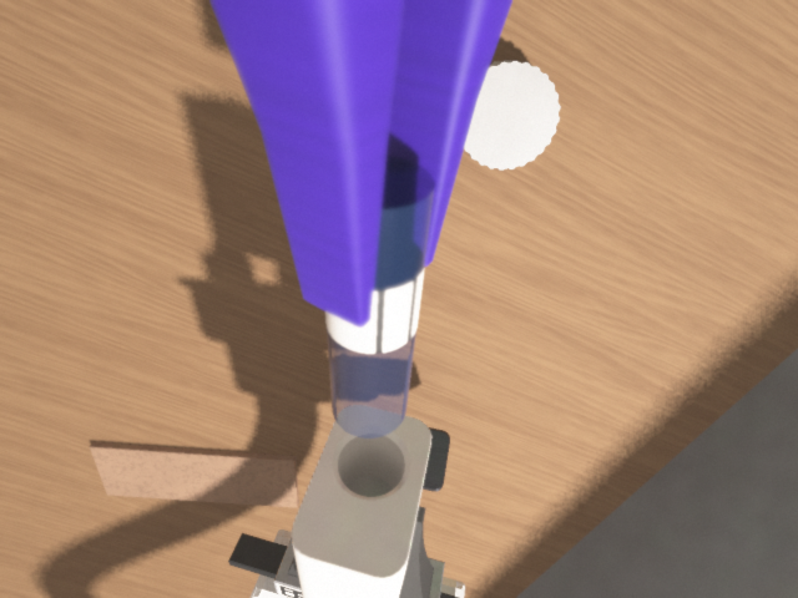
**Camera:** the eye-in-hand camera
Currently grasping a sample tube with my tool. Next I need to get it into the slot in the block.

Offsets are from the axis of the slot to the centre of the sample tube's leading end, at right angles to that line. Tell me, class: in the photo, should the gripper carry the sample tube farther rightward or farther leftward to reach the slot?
It should carry it farther rightward.
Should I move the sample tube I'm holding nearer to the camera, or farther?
I should move it nearer.
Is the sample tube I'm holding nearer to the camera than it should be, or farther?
It's farther than it should be.
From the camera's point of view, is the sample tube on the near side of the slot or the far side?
The far side.
